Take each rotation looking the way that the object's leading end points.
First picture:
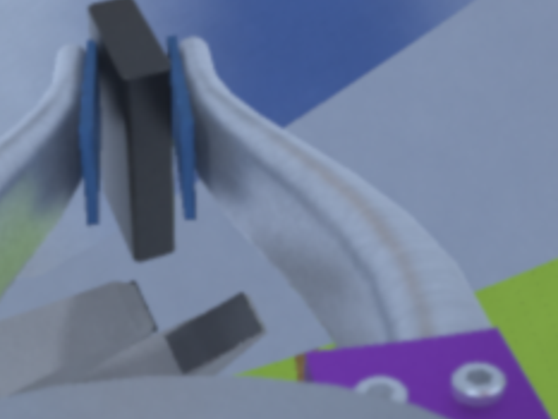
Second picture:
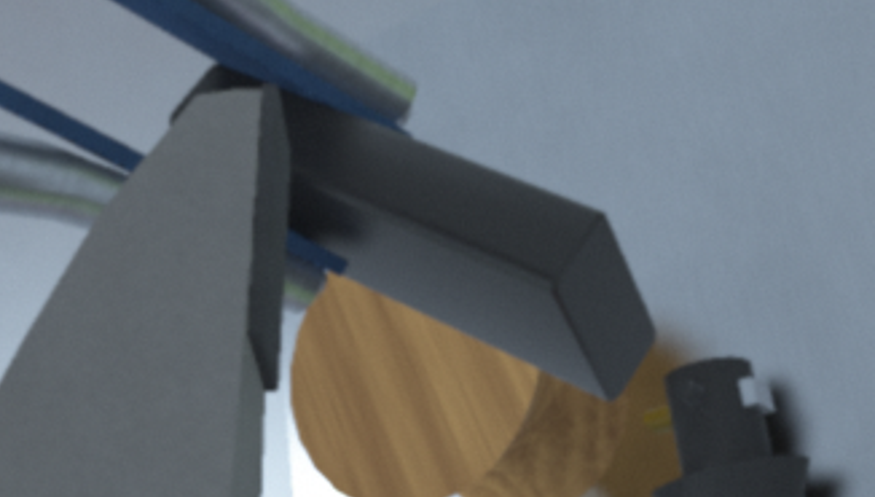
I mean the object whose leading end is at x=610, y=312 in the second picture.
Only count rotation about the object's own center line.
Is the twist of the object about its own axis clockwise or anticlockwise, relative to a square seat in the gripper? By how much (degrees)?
anticlockwise, 17 degrees
